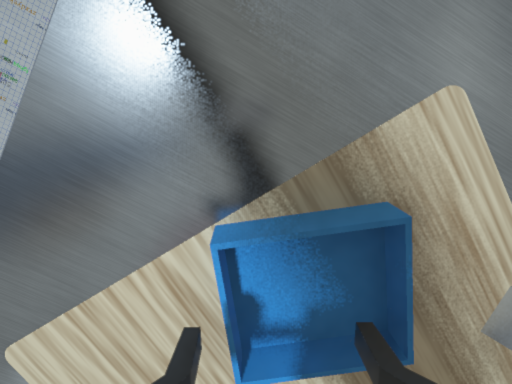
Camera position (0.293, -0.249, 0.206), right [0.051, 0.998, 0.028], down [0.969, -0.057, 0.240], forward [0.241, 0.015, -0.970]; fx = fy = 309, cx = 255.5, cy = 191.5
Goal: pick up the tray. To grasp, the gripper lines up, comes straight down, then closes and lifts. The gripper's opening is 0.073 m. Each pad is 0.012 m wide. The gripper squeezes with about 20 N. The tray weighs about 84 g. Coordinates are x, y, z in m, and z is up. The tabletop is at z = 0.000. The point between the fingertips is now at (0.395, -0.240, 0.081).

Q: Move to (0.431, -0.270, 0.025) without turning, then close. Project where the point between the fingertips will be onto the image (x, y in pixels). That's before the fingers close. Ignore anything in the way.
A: (228, 326)

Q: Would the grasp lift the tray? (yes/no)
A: yes

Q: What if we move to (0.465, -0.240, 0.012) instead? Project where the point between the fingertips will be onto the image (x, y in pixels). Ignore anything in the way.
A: (272, 351)

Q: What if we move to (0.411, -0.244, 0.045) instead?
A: (268, 318)

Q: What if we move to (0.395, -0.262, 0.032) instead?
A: (235, 284)

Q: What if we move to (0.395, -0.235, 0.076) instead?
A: (289, 329)

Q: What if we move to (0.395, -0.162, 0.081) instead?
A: (442, 325)

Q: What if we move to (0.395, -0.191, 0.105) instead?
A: (406, 368)

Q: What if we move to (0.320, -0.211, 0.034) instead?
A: (317, 161)
